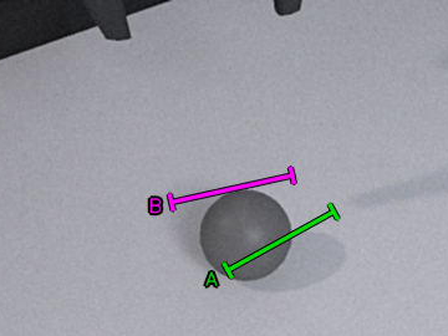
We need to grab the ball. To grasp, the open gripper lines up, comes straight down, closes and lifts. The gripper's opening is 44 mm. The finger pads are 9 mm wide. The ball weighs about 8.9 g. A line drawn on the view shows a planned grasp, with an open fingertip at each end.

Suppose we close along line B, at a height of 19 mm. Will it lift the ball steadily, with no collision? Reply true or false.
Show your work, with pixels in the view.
Open fingertips: (171, 202) and (292, 175)
Way in: clear.
Between the pads: nothing. They close 4 mm to the side of it.
Answer: false
